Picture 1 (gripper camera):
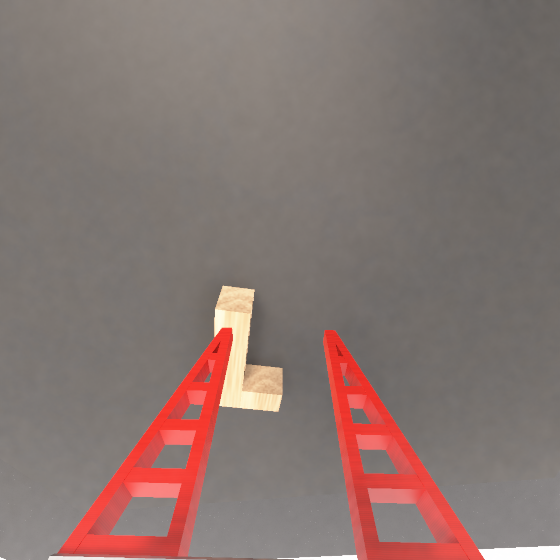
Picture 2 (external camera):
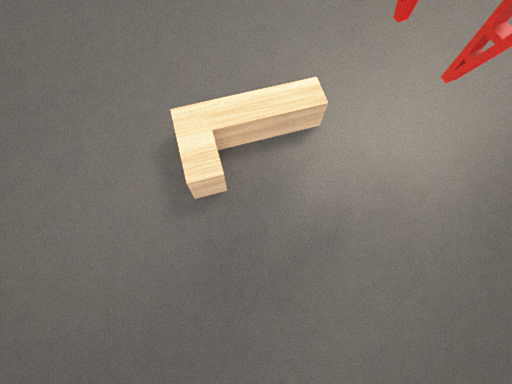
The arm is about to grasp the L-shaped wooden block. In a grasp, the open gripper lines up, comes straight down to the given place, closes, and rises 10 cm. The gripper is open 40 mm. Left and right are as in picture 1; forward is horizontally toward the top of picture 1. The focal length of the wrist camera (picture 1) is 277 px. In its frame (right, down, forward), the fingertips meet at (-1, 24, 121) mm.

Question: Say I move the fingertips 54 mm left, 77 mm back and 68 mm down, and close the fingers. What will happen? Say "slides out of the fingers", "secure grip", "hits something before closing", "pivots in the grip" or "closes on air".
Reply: hits something before closing

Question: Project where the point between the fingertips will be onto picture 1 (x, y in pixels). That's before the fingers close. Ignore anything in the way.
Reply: (212, 345)
